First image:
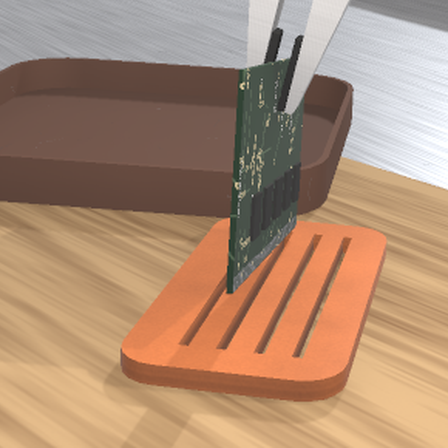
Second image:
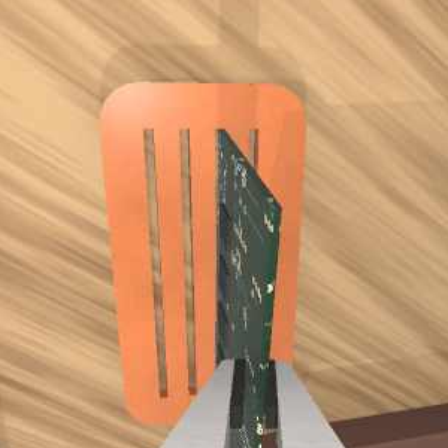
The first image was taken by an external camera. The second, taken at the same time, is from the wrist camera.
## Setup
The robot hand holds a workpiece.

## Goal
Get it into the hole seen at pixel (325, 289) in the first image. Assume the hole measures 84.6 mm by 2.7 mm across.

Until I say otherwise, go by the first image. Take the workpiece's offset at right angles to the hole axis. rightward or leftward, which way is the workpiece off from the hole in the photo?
leftward
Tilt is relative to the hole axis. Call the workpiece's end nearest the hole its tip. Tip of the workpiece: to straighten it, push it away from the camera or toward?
Away
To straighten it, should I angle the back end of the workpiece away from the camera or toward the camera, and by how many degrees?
Toward the camera, 8.3 degrees
